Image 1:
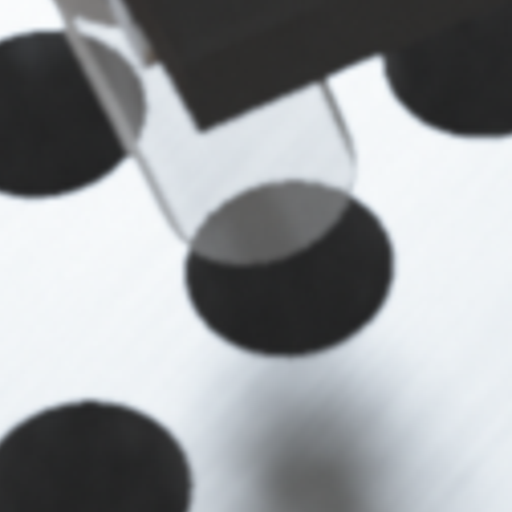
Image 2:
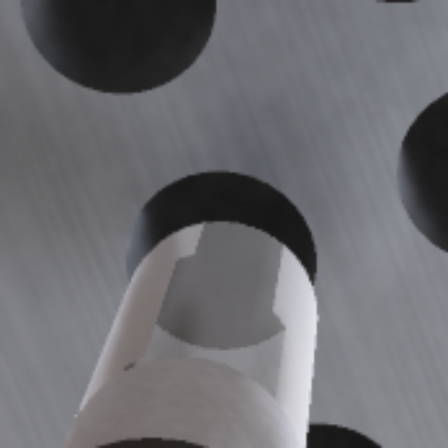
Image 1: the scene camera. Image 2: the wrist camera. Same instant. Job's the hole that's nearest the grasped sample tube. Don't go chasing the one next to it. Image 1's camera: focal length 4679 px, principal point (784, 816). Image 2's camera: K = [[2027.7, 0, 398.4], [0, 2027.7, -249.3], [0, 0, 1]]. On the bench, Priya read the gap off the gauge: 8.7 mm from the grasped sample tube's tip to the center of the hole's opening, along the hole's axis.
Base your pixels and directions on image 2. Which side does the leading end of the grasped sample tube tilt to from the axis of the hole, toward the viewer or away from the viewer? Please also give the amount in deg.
Away, 9.0°

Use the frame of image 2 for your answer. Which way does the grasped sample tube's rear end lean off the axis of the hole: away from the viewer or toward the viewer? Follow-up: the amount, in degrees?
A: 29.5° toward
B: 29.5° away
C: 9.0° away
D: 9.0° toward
D

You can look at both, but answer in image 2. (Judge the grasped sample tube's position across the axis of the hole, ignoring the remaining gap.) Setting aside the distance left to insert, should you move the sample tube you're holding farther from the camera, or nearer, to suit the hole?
Farther

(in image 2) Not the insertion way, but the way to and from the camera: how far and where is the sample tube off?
1 mm too close to the camera

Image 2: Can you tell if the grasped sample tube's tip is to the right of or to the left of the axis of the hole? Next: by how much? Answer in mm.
Right, 1 mm

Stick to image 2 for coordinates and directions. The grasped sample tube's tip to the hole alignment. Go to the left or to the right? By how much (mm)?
Left, 1 mm

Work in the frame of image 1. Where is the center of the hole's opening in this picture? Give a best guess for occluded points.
(289, 268)

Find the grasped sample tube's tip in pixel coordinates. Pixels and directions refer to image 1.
(260, 181)

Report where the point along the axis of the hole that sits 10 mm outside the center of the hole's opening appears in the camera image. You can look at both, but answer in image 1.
(274, 176)

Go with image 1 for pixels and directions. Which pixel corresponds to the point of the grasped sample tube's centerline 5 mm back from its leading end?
(239, 138)

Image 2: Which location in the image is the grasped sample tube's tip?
(221, 312)

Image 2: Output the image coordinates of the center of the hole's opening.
(221, 261)

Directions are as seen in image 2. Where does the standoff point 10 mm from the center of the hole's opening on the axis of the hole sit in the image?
(204, 329)

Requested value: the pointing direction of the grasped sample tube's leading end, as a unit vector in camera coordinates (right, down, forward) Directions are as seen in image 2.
[-0.01, -0.04, 1.00]

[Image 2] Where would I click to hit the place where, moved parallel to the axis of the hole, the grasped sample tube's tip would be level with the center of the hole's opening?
(235, 254)

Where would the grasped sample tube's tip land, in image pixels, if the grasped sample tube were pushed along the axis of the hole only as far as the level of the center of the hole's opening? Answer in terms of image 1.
(274, 261)
